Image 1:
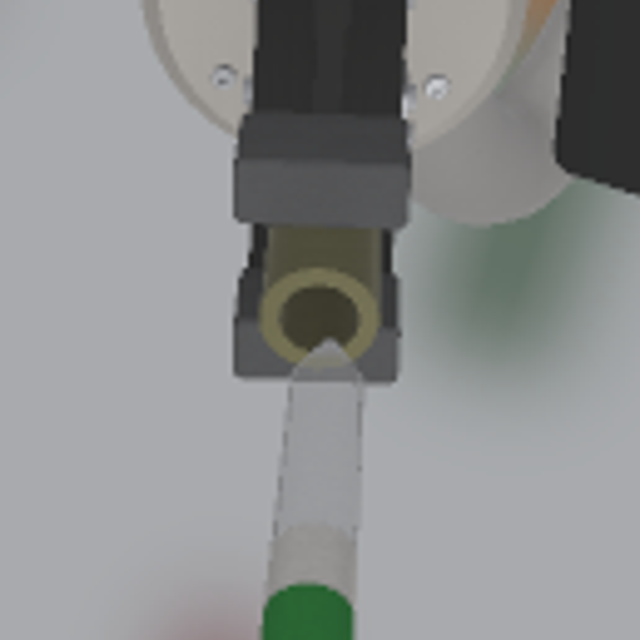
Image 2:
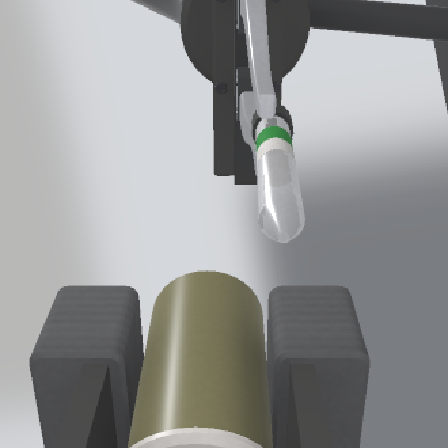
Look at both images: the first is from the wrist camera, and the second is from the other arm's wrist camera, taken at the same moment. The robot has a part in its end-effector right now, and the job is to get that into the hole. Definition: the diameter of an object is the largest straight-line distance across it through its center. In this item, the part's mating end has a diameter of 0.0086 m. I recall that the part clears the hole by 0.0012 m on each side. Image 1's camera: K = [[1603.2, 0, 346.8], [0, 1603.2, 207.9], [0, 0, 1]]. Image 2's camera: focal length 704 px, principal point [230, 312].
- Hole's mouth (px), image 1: [319, 319]
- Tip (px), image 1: [329, 347]
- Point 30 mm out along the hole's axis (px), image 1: [311, 459]
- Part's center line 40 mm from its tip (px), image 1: [312, 577]
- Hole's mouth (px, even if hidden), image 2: [207, 319]
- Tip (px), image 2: [283, 237]
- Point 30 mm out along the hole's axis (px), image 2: [212, 233]
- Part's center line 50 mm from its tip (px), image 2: [274, 150]
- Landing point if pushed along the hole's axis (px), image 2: [294, 310]
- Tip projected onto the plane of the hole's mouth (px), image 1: [334, 240]

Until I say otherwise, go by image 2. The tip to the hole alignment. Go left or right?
Left

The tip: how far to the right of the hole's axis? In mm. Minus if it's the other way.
12.8

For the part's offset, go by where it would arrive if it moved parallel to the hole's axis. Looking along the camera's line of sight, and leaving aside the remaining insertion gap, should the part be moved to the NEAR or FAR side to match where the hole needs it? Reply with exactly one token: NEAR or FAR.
FAR

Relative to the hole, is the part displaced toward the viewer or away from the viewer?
Toward the viewer

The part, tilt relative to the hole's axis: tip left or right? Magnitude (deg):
Left, 1 deg

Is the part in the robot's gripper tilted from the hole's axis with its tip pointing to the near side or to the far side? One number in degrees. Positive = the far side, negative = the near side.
-1

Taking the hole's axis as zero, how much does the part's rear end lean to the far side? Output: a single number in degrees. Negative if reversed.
1
